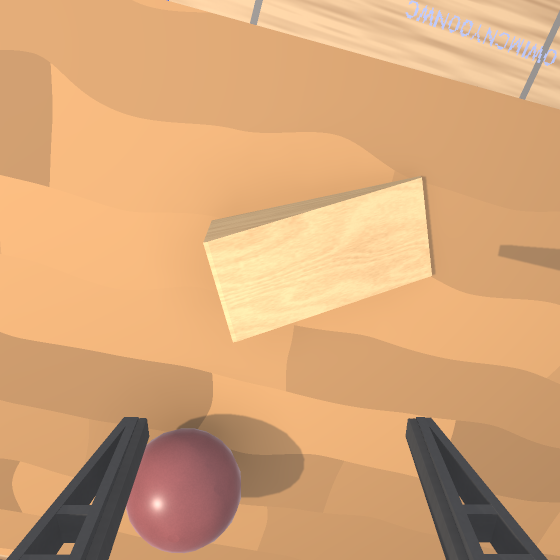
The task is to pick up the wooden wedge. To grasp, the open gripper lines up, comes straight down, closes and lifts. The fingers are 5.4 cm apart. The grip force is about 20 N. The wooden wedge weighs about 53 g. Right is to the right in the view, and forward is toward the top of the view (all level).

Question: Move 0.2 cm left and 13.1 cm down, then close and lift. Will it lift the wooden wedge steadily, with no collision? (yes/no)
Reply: no

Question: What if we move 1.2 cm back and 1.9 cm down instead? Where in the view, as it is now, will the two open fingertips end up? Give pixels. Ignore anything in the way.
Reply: (171, 414) and (383, 414)

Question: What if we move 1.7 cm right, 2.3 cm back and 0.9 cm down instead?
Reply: (236, 476) and (457, 476)

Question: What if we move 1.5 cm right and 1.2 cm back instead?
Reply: (223, 468) and (468, 468)

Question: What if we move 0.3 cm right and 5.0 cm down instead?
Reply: (196, 312) and (376, 312)

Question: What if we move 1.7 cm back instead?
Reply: (157, 487) and (398, 487)

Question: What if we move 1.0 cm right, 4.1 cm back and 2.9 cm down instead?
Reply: (220, 468) and (402, 468)
